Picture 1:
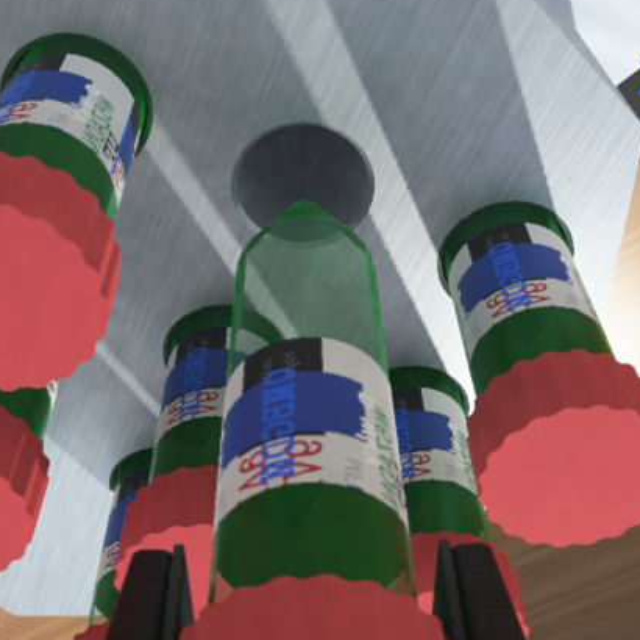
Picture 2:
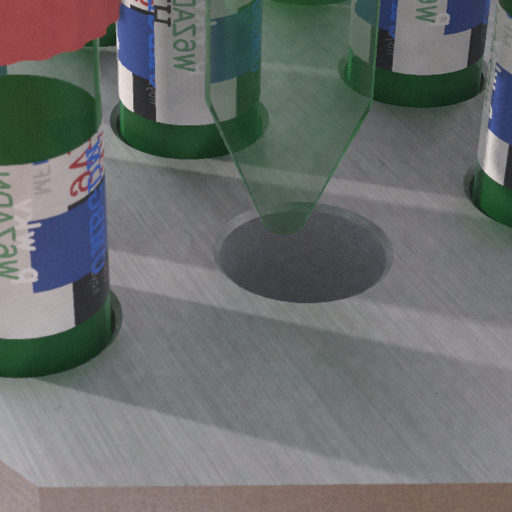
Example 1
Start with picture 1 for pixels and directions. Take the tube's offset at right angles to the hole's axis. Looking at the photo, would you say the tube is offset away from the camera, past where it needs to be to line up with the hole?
Yes
